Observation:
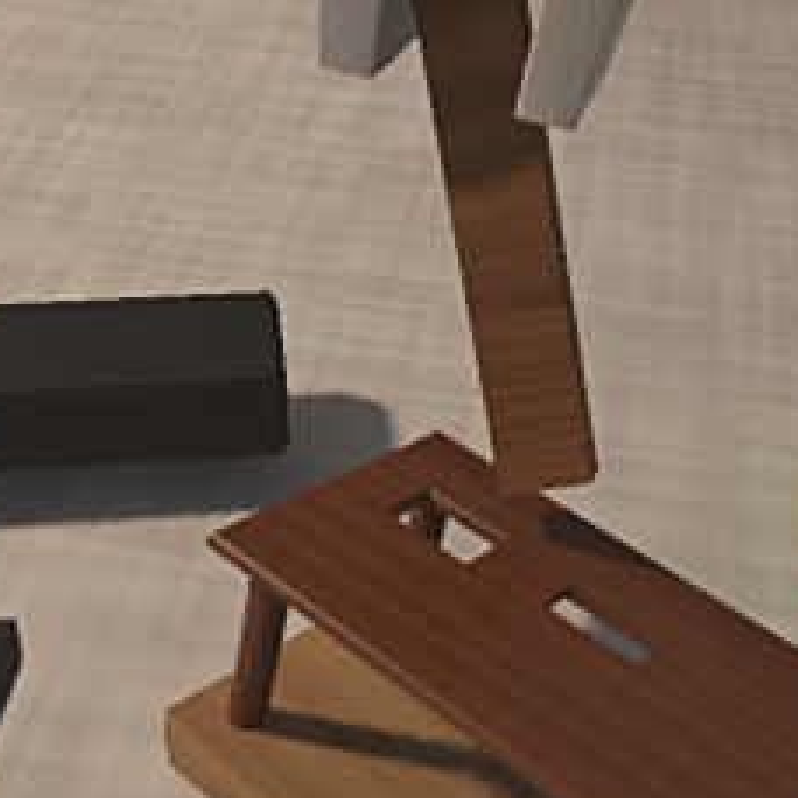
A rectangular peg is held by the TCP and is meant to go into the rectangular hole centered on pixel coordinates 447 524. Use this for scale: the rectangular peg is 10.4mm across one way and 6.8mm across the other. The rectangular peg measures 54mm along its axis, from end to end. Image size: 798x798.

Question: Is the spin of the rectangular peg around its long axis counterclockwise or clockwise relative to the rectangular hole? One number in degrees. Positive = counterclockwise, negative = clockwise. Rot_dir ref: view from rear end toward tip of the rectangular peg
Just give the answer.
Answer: 23
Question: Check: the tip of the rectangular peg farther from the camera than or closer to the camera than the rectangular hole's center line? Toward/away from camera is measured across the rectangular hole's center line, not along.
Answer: Farther
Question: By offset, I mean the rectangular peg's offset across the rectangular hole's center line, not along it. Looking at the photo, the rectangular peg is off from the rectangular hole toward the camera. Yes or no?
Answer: No
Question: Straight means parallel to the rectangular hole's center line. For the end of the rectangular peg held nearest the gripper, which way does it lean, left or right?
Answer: left
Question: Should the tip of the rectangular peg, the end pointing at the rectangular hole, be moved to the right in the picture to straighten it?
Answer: No
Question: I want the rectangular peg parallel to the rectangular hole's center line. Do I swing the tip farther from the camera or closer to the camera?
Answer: Farther
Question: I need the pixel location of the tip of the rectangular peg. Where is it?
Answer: [550, 483]
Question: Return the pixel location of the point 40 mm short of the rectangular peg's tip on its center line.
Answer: [489, 111]
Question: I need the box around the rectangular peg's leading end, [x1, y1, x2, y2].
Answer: [500, 470, 599, 496]
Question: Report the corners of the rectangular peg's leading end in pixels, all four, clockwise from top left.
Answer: [511, 483], [599, 470], [591, 483], [500, 496]
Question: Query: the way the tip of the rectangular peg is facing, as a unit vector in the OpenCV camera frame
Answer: [0.21, 0.93, 0.30]
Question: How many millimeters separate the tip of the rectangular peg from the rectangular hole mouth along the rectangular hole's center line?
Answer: 6.5 mm
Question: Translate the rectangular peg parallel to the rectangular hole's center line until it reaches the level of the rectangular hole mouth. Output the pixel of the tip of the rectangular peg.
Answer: [534, 528]
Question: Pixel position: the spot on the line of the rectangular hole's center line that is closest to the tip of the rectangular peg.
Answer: [461, 477]
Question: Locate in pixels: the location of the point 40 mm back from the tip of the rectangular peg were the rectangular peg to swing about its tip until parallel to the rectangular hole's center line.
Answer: [678, 124]
